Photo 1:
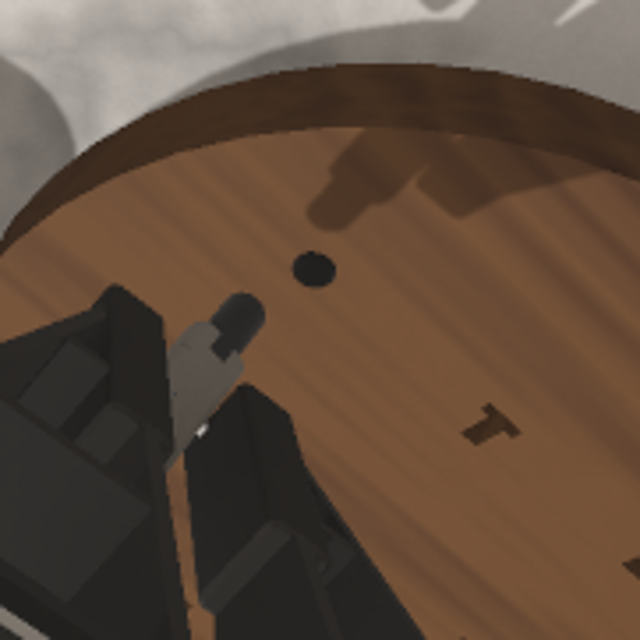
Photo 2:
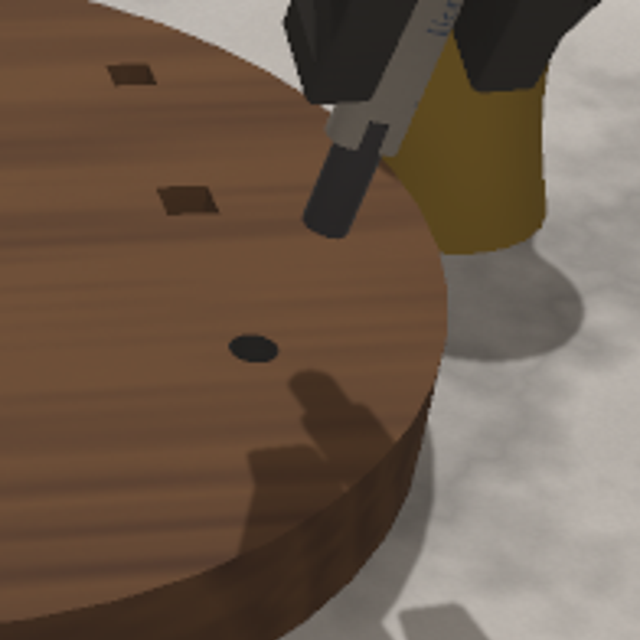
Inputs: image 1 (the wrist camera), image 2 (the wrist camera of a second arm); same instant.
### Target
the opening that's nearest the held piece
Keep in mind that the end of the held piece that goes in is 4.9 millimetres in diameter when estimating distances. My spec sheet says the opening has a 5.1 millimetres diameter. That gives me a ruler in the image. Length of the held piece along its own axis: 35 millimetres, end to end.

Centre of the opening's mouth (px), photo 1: (313, 270)
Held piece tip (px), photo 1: (245, 311)
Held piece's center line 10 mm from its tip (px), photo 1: (210, 355)
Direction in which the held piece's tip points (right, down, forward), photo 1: [0.43, -0.50, 0.76]
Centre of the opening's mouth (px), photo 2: (253, 348)
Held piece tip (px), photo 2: (324, 226)
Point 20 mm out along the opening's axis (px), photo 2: (282, 167)
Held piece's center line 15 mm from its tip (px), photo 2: (384, 84)
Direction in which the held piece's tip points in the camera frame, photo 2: [-0.28, 0.71, 0.65]
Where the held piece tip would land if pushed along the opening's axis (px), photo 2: (304, 335)
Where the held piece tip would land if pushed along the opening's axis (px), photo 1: (266, 245)
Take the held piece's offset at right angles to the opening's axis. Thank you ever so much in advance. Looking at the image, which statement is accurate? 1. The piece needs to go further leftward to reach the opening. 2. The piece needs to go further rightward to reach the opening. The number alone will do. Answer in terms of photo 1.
2
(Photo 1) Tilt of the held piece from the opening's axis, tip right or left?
Right
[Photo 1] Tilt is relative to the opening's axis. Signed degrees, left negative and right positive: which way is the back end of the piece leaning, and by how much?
-11°
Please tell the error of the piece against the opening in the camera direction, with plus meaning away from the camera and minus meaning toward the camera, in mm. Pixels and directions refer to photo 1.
-2 mm
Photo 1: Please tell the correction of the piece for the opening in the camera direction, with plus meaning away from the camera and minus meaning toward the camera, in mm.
+2 mm
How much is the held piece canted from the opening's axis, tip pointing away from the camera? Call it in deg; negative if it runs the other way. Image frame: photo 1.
7
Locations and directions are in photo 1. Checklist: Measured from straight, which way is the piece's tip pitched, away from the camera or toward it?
The tip is pitched 7° away from the camera.
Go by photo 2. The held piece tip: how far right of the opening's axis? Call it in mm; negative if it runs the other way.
5
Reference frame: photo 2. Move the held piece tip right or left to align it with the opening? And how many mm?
Left, 5 mm
